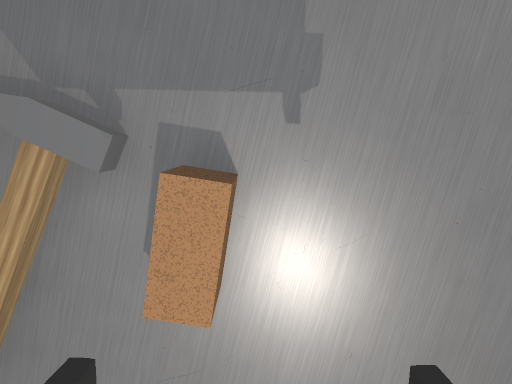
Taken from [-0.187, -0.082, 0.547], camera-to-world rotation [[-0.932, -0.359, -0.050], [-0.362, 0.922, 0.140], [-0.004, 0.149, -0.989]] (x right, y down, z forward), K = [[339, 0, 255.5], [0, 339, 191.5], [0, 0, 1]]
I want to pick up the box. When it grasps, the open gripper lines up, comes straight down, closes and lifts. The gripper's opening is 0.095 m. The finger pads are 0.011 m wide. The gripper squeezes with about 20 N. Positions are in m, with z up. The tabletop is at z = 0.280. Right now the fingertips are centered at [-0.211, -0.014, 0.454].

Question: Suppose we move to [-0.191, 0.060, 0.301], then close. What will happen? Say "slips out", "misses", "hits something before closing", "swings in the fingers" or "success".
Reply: misses

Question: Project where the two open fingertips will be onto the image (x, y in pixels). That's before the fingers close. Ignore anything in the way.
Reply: [136, 313] and [257, 316]
